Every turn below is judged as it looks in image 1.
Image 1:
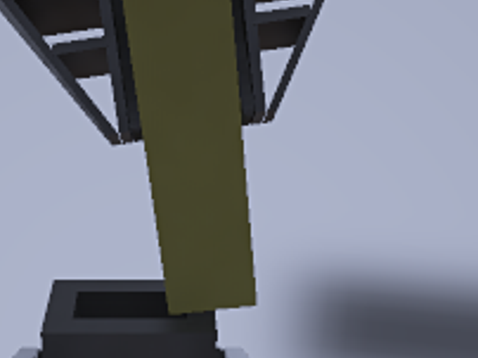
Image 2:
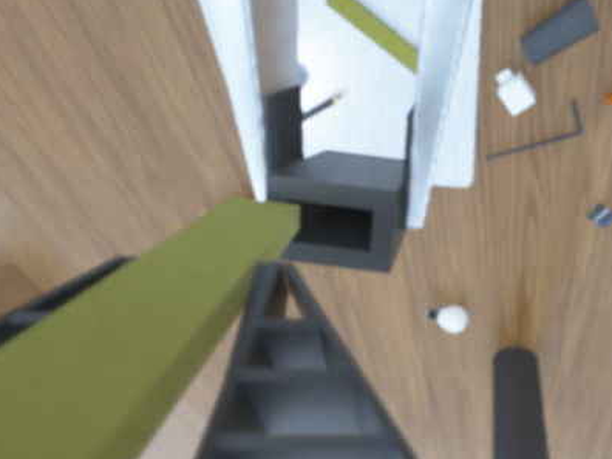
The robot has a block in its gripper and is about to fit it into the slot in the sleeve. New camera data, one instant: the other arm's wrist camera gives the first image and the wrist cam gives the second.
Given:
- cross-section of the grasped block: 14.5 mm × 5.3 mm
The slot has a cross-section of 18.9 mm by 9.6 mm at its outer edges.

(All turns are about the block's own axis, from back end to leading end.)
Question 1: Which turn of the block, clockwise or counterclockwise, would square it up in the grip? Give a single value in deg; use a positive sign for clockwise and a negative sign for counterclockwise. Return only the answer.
-5
